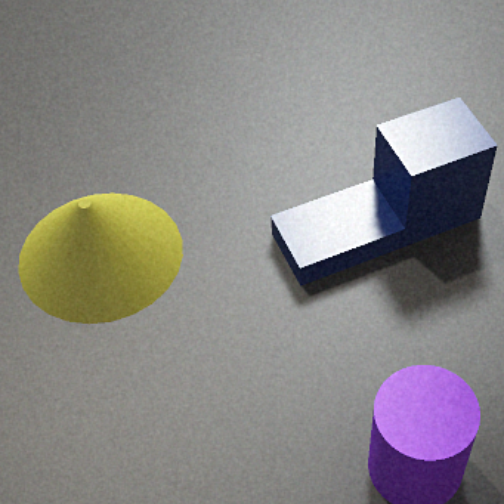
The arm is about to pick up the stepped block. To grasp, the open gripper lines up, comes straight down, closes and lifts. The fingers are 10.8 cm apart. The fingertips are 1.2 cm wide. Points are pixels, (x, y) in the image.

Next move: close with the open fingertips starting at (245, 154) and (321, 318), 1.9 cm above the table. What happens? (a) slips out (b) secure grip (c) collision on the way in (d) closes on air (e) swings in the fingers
d
